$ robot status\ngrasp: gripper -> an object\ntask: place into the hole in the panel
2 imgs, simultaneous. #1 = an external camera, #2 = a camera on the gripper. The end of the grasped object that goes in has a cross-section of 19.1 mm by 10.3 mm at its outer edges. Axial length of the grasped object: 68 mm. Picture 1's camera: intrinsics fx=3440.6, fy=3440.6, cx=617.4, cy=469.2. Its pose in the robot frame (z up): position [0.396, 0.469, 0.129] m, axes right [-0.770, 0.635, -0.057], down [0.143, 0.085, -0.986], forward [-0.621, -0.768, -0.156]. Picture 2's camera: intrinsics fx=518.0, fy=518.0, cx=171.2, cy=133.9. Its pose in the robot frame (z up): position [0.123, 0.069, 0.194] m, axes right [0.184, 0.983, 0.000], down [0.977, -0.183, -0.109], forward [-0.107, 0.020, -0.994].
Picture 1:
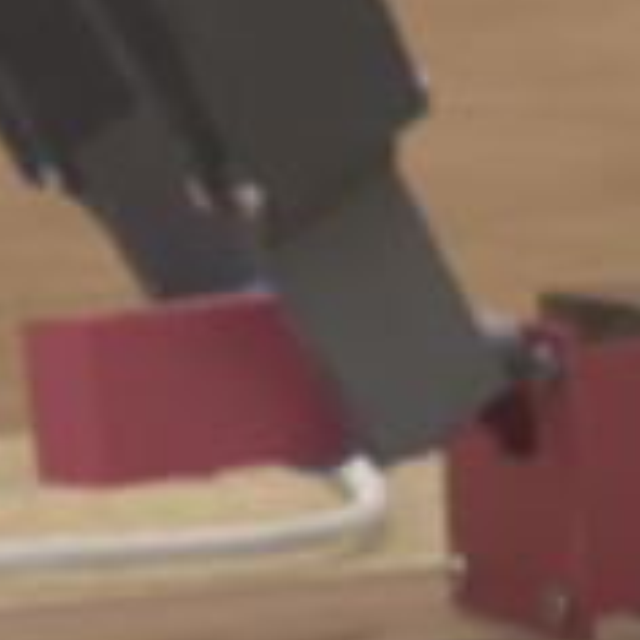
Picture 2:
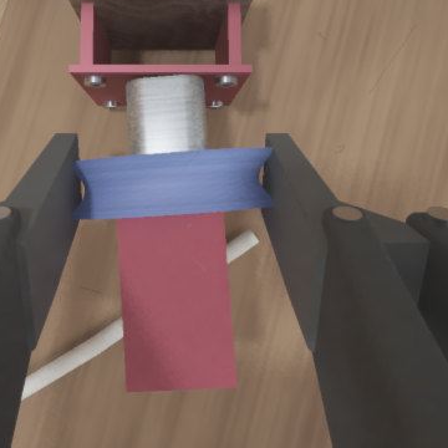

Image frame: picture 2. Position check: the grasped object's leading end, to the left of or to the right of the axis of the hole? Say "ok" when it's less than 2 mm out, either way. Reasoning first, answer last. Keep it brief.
Tip at (164, 80), hole at (168, 86)
Gap along the axis ≈ 0.8 mm
Pushed straight in, it lands at (164, 77)
Its miss has a component of 4.5 px left
Scale that way ≈ 3.92 px/mm
Offset = 4.5 / 3.92 = 1.1 mm
Answer: ok
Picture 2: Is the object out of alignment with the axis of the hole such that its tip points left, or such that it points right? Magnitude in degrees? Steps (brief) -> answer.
Tip at (164, 80)
50 mm back along its center line: (178, 290)
If it were straight, that would be at (163, 291)
The difference has a component of 14.7 px right
At about 4.28 px/mm, that's 14.7 / 4.28 = 3.4 mm
Its rear end leans asin(3.4 / 50) = 4° that way, so its tip points left
Answer: 4° left
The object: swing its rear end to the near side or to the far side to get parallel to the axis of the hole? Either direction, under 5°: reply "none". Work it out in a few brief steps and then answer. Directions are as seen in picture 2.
Tip at (164, 80)
50 mm back along its center line: (178, 290)
If it were straight, that would be at (163, 291)
The difference has a component of 0.0 px to the far side
At about 0.82 px/mm, that's 0.0 / 0.82 = 0.0 mm
Its rear end leans asin(0.0 / 50) = 0° that way
Answer: none
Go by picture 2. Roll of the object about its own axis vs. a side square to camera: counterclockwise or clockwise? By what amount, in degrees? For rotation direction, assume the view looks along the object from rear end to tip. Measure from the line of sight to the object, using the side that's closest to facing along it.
4° counterclockwise
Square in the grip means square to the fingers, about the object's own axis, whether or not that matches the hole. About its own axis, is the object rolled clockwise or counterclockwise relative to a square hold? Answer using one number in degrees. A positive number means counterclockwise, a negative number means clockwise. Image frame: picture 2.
4
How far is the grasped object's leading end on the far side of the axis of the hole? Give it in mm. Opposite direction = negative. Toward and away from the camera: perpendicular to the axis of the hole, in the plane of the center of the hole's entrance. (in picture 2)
-11.2
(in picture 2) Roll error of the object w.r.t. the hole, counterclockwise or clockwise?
Counterclockwise
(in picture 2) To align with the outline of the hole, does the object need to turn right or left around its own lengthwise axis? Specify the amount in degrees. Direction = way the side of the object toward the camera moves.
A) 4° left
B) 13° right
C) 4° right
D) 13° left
C
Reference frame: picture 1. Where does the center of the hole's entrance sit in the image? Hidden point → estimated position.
(506, 422)
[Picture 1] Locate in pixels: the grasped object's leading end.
(494, 346)
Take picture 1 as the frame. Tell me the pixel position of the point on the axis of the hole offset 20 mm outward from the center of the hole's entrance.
(382, 439)
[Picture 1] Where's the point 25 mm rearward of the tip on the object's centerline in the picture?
(342, 366)
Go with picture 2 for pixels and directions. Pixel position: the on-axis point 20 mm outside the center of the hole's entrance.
(168, 162)
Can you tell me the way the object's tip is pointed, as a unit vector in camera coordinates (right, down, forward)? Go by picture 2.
[-0.07, -0.99, 0.11]
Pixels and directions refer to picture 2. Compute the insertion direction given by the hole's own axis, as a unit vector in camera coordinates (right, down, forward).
[0.00, -0.99, 0.11]
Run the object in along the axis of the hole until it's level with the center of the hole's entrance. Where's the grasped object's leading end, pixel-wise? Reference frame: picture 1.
(498, 345)
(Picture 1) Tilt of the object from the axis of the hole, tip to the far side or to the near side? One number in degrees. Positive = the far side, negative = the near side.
4
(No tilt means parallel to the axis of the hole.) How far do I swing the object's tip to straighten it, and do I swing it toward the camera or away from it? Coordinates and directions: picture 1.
4°, toward the camera
